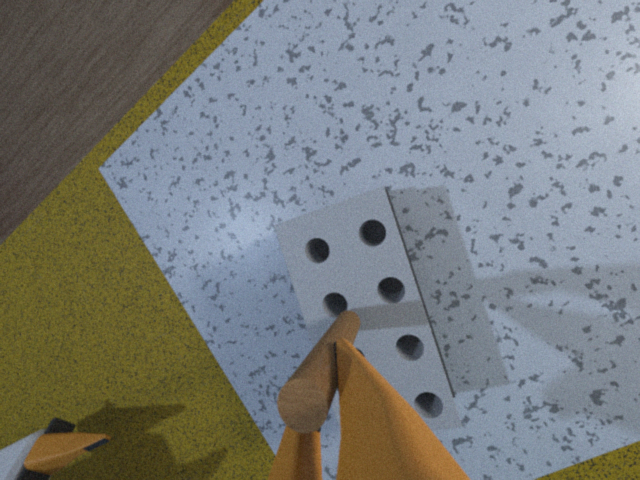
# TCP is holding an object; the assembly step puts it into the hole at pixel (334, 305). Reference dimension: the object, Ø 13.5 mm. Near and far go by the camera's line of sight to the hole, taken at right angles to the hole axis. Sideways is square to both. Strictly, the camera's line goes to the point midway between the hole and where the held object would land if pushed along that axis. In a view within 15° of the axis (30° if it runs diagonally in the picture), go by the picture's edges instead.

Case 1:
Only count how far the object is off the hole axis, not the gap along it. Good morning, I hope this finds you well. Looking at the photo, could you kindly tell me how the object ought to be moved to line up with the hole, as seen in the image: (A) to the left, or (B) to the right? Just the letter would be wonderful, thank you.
A

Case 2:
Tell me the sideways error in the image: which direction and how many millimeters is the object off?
Right, 11.6 mm

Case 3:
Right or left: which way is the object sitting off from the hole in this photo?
right

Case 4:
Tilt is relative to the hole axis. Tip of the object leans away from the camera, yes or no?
Yes

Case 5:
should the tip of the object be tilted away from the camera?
no

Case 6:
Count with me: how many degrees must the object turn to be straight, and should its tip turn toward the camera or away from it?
7 degrees, toward the camera.

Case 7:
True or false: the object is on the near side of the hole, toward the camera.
False

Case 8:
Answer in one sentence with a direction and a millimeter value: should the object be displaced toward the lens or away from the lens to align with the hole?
It should be displaced 3.1 mm toward the lens.
